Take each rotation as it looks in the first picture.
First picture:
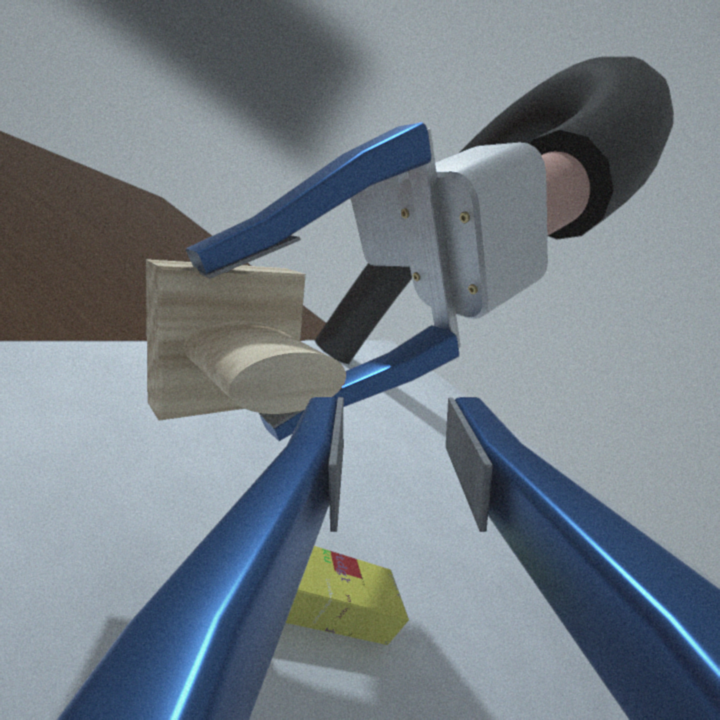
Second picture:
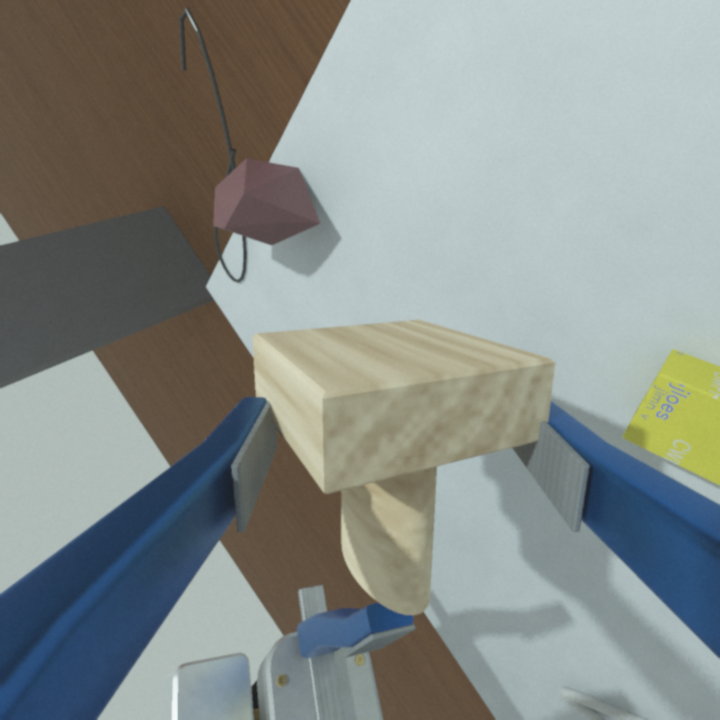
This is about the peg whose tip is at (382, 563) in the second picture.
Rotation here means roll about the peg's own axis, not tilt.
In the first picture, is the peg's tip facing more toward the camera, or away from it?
toward

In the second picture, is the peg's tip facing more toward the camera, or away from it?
away

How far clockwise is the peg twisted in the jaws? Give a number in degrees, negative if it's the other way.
25
